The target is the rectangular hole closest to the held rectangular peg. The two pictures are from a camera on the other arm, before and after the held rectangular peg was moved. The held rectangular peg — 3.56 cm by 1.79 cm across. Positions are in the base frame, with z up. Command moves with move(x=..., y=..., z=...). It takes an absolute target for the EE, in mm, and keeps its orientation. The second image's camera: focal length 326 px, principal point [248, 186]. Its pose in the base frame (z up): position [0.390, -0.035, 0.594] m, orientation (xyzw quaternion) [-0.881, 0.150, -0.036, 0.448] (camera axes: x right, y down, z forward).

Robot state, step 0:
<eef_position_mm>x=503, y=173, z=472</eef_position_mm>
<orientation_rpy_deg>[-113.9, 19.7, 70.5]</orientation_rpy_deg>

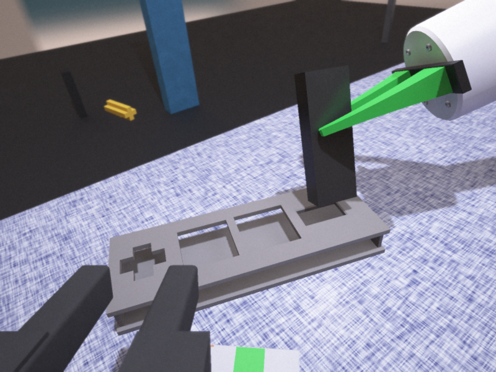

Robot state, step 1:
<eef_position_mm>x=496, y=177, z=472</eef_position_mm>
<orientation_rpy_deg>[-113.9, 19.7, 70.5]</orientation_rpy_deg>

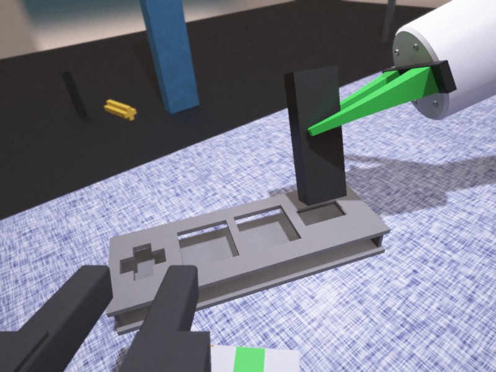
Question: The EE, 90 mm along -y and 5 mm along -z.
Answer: move(x=496, y=87, z=467)
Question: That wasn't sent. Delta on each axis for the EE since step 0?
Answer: x=-7, y=4, z=0
